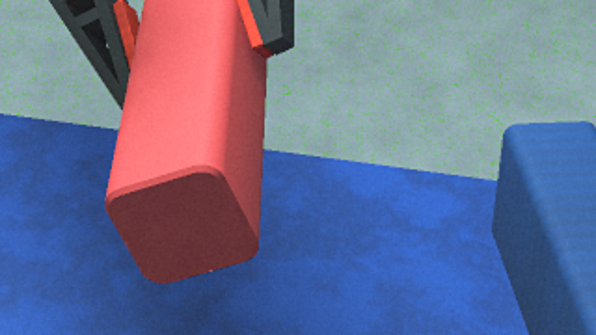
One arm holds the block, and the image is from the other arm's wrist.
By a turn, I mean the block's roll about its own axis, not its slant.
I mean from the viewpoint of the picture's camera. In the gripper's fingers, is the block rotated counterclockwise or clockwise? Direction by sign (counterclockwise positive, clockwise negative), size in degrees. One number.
-5.5

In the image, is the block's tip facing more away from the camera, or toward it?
Toward
